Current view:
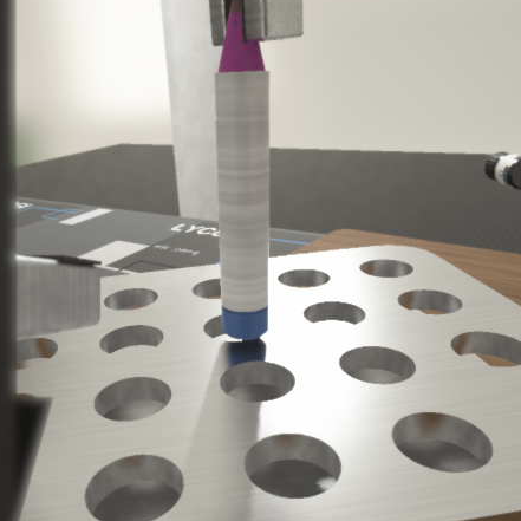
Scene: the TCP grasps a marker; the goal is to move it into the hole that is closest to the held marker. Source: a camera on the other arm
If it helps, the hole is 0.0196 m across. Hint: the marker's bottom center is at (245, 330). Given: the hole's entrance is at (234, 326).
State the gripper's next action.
Move the marker 3.1 mm left and 7.5 mm away from the camera. Then push it straight in.
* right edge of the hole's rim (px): (266, 324)
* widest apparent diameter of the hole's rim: 63 px
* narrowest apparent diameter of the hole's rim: 28 px
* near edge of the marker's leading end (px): (246, 340)
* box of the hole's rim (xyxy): [203, 312, 266, 341]
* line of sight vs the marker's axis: 64 degrees
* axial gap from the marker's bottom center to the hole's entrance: 2.1 mm
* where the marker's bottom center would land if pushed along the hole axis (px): (245, 337)
